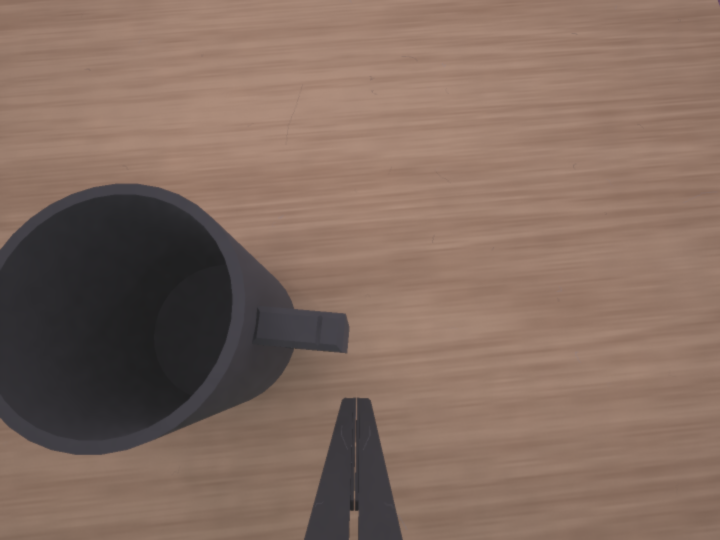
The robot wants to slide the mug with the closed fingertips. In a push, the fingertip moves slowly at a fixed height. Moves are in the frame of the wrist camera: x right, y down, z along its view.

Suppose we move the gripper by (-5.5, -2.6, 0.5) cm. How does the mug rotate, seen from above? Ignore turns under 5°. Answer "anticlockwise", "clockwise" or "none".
none

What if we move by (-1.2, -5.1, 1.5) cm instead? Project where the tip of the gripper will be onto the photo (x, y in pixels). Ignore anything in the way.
(328, 269)

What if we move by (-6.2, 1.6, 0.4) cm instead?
(201, 437)
